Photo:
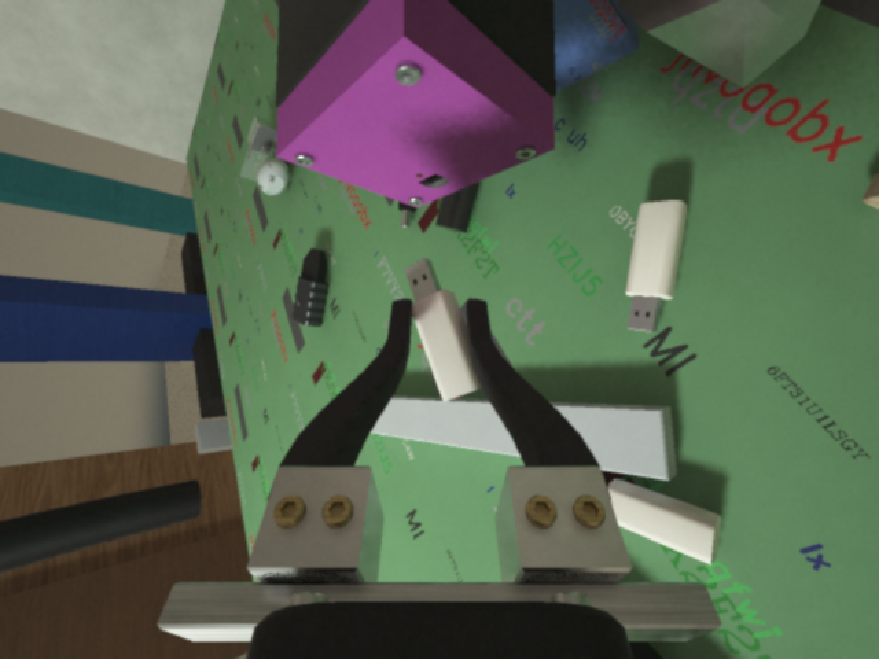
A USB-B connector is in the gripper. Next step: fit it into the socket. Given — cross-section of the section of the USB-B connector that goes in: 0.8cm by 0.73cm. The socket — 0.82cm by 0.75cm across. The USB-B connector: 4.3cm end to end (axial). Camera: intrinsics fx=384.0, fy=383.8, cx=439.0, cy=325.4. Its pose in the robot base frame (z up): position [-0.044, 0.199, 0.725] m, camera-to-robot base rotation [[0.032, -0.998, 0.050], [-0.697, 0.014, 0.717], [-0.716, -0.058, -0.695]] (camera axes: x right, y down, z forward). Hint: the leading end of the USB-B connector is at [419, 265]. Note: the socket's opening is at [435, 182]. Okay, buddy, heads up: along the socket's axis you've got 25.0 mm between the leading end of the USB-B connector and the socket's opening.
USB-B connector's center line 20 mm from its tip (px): [440, 322]
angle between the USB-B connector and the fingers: 39.9 deg
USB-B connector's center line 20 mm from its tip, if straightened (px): [419, 326]
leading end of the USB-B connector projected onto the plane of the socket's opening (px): [419, 190]
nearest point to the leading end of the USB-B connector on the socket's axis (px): [435, 260]
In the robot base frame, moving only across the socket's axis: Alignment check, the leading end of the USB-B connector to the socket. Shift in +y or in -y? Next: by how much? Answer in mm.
7.8 mm -y
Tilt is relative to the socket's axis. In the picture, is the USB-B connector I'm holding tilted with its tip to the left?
Yes
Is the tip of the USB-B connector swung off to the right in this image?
No.
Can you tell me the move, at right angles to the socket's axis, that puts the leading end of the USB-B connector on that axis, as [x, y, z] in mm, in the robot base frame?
[0.4, -7.8, 0.4]
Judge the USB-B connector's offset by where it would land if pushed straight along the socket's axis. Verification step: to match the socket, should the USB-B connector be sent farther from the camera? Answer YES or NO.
NO
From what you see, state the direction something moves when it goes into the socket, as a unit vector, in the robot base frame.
[1.00, 0.05, 0.00]
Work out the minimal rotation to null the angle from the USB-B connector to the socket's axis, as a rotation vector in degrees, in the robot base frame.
[0, 10, -18]
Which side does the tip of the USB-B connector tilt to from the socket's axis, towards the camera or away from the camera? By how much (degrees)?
7.2 deg away
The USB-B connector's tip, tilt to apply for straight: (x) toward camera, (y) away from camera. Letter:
x
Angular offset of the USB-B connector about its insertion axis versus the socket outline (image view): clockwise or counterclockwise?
clockwise
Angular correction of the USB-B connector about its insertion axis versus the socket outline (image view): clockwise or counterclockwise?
counterclockwise
